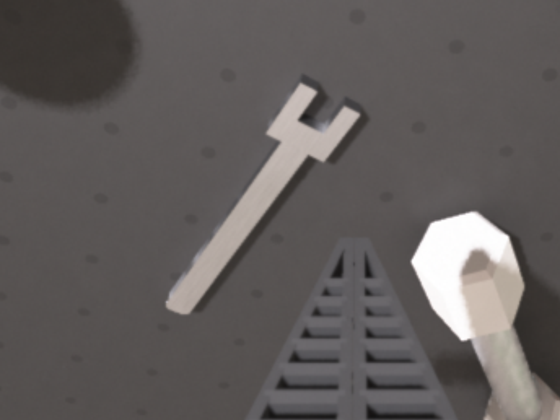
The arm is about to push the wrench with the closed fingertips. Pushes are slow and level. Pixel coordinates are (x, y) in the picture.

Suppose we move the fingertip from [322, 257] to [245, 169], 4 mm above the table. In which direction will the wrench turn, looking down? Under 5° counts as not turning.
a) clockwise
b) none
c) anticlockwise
c
